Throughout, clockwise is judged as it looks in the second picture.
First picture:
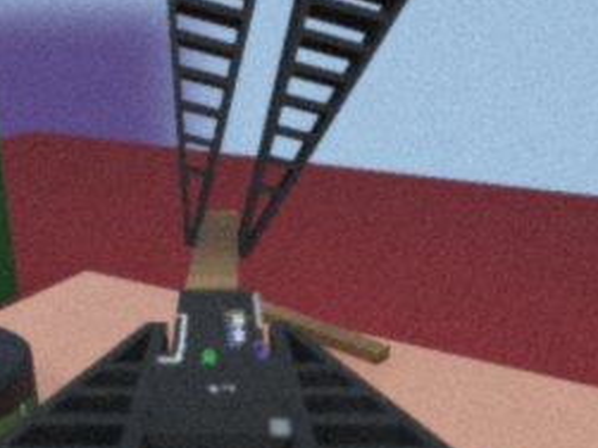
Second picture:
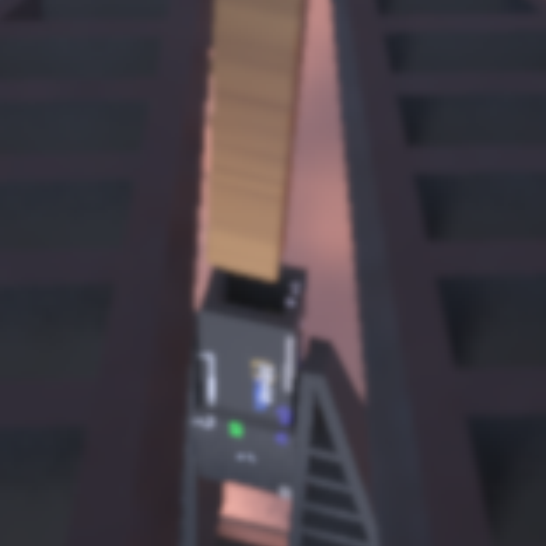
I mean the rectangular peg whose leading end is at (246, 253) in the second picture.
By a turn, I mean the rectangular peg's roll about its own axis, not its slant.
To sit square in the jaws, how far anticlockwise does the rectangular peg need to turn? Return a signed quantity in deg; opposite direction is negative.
15
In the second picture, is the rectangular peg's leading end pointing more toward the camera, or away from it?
away
